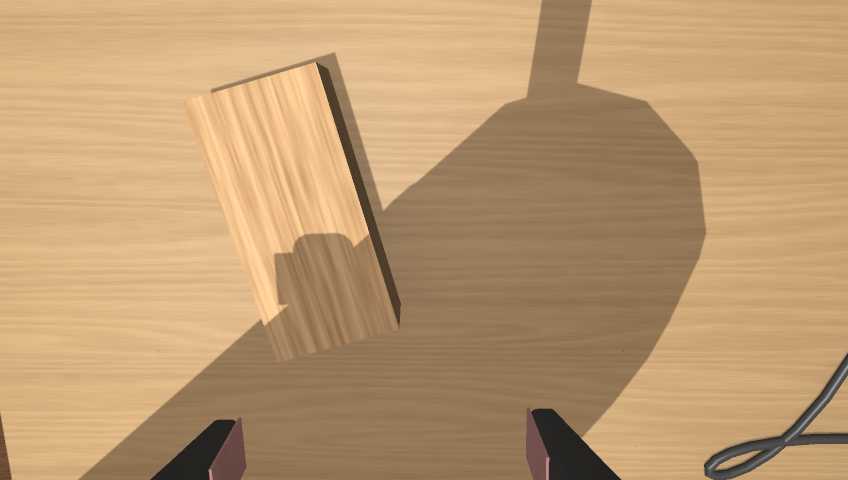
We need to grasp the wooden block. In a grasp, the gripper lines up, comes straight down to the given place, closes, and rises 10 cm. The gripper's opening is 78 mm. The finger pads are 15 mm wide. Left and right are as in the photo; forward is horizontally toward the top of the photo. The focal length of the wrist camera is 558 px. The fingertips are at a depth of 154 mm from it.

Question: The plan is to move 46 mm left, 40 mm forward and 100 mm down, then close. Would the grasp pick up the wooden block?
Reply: No

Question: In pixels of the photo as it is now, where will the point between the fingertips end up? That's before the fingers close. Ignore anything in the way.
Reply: (288, 226)

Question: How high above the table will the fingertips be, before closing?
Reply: 46 mm

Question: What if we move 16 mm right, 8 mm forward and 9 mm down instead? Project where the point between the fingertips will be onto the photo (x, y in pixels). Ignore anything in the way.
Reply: (442, 394)
